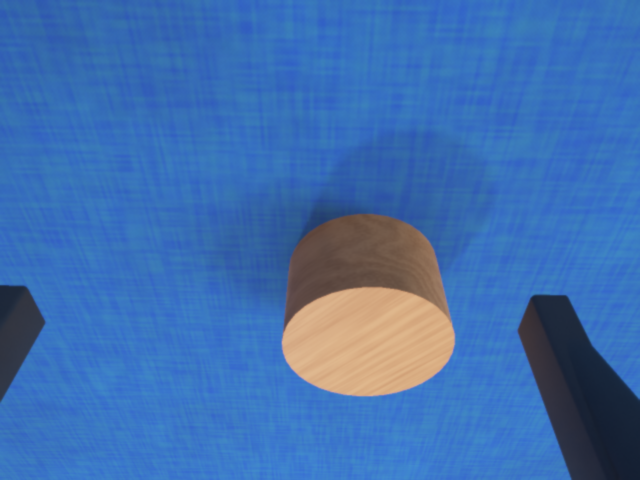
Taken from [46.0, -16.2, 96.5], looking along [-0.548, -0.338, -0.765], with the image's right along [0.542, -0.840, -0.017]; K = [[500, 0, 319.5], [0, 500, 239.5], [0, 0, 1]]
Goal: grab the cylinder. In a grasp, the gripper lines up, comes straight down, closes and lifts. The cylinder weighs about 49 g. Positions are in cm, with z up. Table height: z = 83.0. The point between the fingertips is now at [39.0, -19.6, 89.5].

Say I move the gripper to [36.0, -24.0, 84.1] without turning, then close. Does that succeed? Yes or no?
Yes

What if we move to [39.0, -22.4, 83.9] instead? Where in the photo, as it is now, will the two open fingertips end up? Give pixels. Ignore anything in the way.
[210, 206] and [533, 211]

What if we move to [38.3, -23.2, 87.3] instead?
[204, 307] and [573, 314]

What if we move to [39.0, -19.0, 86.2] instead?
[71, 200] and [468, 206]

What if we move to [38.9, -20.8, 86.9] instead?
[129, 248] and [523, 255]
